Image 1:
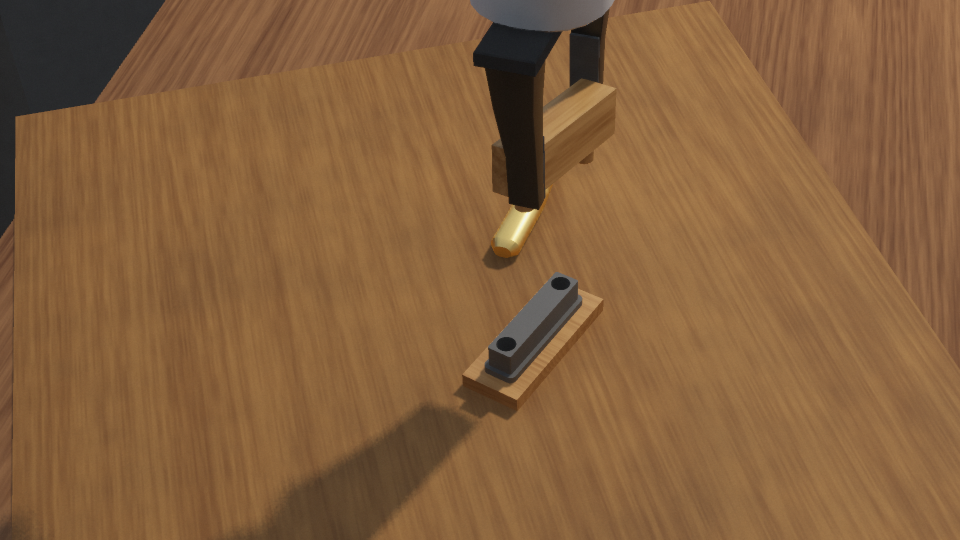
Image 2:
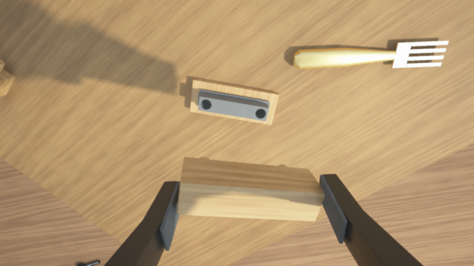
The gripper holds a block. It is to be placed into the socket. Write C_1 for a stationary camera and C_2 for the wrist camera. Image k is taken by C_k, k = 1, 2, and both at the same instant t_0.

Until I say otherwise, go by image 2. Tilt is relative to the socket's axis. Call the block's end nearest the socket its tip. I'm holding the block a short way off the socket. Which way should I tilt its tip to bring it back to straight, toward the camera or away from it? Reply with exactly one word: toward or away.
toward
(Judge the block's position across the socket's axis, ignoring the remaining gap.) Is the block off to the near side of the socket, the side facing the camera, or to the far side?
far
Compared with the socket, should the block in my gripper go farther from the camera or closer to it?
It should go closer to the camera.
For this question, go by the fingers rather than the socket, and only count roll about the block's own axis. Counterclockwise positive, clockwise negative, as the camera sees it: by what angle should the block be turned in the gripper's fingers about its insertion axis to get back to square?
14°
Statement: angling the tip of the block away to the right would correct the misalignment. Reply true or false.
true
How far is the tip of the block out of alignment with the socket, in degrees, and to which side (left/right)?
7 degrees, left
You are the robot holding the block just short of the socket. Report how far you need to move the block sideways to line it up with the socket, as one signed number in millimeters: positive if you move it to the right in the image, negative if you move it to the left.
-6.7 mm
